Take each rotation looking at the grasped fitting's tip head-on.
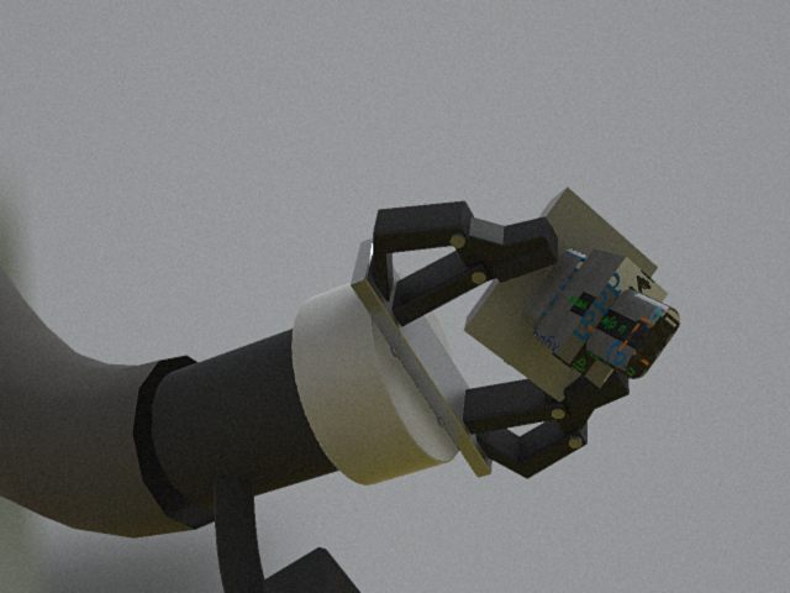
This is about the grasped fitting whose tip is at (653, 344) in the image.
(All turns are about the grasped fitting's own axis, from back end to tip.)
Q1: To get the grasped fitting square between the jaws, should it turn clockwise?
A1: Yes
